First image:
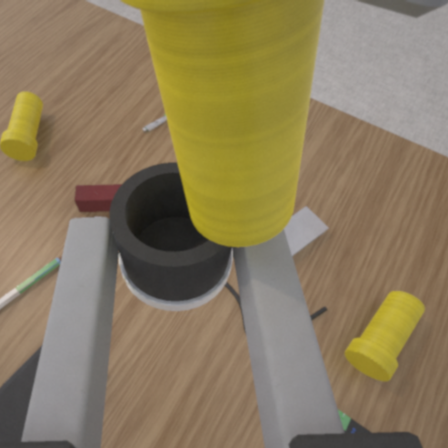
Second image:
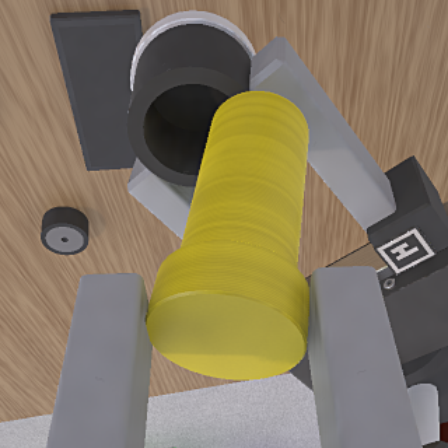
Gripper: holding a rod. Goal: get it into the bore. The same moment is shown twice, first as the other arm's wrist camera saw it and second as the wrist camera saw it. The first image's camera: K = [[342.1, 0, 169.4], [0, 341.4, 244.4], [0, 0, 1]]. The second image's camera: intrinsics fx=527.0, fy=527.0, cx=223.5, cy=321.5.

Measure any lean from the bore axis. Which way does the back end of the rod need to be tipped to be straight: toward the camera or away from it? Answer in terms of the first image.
The back end needs to be tipped toward the camera.
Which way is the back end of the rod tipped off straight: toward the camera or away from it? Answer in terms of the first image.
The back end is tipped away from the camera.
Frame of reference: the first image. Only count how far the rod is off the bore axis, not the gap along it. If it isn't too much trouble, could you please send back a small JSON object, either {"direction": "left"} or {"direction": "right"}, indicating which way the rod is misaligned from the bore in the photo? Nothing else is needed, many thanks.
{"direction": "right"}
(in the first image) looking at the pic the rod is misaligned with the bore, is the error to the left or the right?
to the right
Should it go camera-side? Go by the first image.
No.
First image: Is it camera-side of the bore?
Yes.
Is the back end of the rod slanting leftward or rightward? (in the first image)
It slants leftward.
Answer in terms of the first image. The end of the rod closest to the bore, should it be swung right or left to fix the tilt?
It should be swung left.
